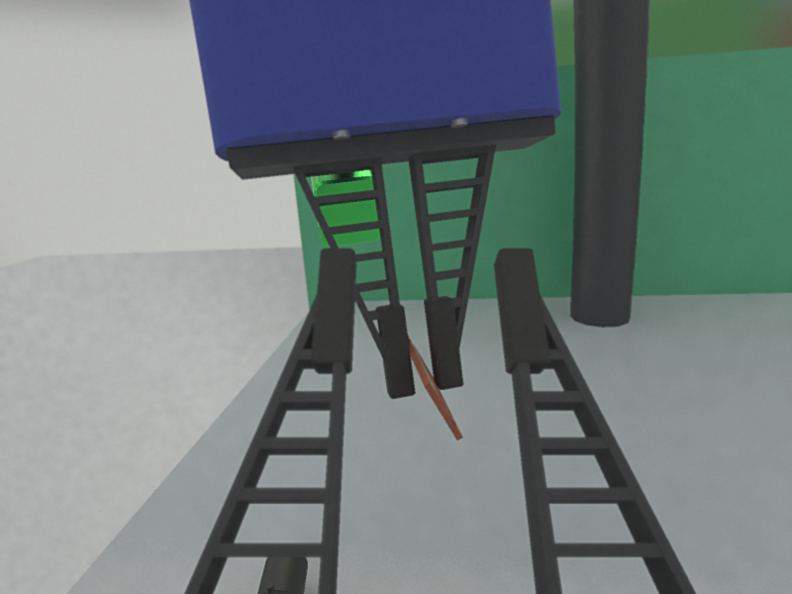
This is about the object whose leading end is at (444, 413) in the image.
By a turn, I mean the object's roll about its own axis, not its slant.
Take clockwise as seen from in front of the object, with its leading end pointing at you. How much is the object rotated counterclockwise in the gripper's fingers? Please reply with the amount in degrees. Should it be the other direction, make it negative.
23
